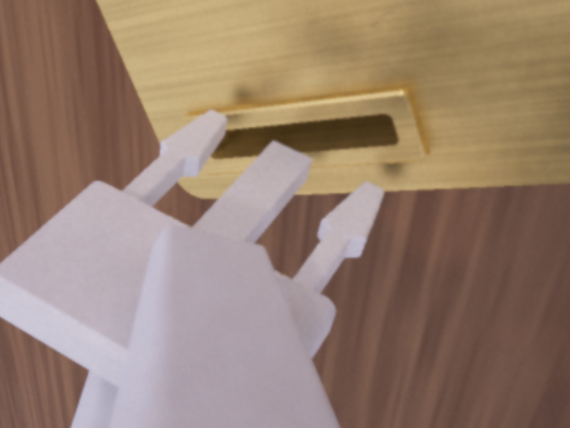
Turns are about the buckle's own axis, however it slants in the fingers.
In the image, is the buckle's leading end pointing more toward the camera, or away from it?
away

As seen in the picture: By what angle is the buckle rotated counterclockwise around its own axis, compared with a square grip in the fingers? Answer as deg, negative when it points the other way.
18.4
